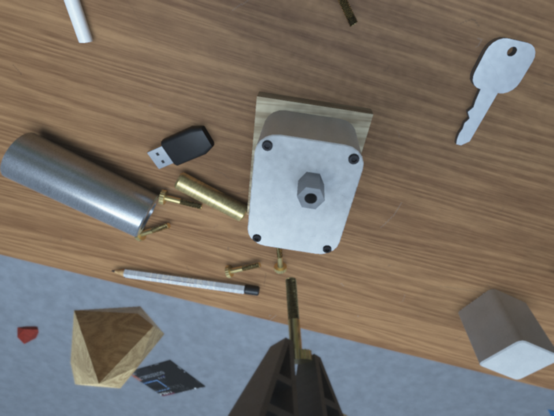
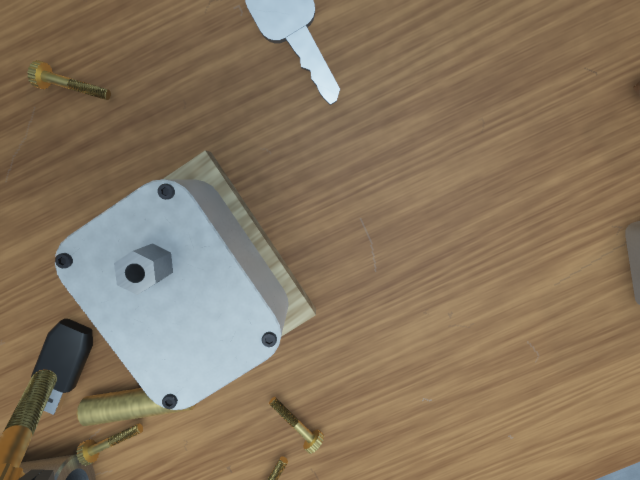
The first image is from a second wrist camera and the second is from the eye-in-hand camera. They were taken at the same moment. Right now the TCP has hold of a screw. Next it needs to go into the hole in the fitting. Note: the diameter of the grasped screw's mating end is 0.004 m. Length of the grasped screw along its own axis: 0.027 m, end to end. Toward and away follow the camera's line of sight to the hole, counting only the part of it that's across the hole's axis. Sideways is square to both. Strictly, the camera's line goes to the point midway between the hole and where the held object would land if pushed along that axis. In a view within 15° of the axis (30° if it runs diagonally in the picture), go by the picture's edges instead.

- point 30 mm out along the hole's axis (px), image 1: [309, 245]
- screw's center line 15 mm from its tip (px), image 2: [15, 440]

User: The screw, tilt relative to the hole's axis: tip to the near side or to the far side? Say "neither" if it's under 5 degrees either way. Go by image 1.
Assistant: near side

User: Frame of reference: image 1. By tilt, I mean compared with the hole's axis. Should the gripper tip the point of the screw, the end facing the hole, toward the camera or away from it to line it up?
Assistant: Away from it
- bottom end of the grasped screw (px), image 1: [290, 279]
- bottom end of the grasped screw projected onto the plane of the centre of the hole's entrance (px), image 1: [296, 213]

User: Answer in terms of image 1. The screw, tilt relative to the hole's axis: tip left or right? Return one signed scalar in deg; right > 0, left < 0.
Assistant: -8

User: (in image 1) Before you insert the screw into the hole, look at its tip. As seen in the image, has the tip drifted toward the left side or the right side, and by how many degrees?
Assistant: The left side, 8 degrees
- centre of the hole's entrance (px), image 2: [134, 273]
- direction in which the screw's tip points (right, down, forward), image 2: [-0.32, -0.30, 0.90]

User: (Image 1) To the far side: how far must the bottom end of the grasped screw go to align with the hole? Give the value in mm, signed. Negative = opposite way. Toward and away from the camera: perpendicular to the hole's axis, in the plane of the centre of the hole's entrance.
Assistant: -8
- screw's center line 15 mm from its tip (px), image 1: [294, 322]
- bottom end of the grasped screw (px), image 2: [44, 378]
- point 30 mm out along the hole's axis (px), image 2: [67, 307]
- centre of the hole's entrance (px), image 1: [310, 198]
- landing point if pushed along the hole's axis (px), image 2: [139, 309]

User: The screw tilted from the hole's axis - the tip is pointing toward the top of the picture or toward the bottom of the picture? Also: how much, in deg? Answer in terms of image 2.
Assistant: up, 18 degrees

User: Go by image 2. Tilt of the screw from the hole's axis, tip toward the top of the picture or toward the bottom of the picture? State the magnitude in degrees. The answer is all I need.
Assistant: up, 18 degrees
